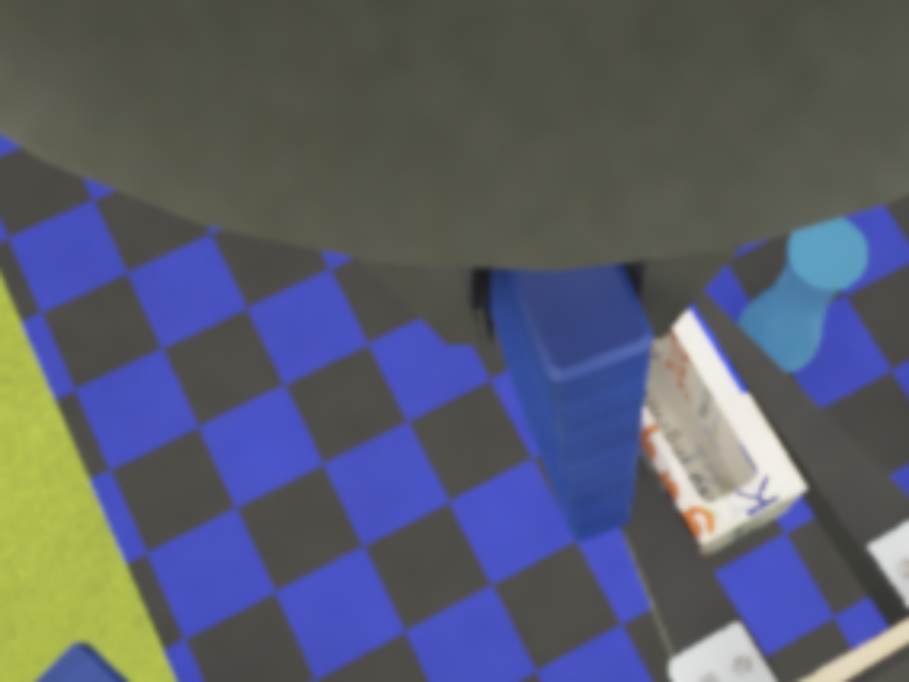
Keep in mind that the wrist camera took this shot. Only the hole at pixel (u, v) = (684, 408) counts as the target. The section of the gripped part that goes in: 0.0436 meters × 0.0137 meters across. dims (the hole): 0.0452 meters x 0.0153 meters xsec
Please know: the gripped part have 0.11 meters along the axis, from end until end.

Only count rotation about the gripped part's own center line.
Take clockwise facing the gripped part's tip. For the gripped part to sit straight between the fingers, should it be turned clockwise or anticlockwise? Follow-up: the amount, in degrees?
19° anticlockwise
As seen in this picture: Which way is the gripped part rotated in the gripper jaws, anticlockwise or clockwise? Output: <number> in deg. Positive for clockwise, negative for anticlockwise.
-19
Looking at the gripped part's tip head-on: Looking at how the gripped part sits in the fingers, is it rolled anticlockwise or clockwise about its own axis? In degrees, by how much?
19° clockwise
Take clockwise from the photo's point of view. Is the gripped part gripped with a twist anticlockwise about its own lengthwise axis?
yes
